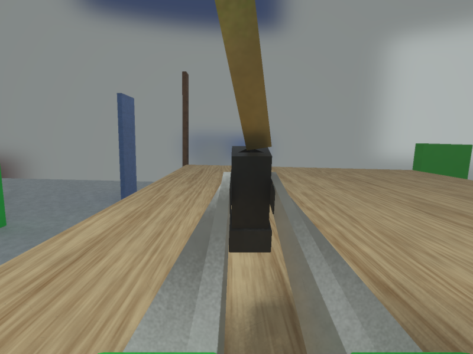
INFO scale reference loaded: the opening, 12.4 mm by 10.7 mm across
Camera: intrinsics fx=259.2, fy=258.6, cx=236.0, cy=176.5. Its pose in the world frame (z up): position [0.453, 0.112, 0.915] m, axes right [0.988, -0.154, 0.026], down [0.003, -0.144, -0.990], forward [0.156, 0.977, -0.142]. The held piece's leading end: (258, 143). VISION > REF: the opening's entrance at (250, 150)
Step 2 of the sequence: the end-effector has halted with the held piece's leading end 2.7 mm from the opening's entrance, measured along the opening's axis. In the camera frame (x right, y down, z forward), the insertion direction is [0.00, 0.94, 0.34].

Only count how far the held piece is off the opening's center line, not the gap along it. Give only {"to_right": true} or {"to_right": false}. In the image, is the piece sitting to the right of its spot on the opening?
{"to_right": true}

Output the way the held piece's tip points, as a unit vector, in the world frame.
[0.30, 0.59, -0.75]

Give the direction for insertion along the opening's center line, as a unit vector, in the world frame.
[0.06, 0.20, -0.98]

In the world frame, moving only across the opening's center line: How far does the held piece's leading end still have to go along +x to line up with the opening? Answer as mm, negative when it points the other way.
-4.3

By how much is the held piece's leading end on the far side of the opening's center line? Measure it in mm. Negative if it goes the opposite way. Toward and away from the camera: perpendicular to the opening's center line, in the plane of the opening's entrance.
2.9

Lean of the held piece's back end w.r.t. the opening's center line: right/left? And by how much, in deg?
8.7 deg left

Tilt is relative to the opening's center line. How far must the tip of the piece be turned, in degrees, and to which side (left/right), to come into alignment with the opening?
8.7 degrees, left

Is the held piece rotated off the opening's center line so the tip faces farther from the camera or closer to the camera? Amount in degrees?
28.6 deg farther
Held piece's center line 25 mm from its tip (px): (251, 98)
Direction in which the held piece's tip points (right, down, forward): [0.18, 0.66, 0.73]
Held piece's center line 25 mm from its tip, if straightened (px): (260, 89)
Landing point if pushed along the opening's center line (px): (258, 149)
